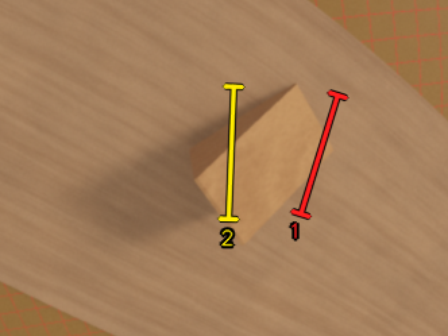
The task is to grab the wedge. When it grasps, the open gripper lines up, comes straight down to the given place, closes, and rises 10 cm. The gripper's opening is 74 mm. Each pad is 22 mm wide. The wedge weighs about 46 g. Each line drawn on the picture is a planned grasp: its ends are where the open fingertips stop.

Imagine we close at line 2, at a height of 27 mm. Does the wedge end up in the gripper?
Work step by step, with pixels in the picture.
Open fingertips: (233, 86) and (228, 219)
Way in: a finger hits the wedge at (233, 233).
Answer: No
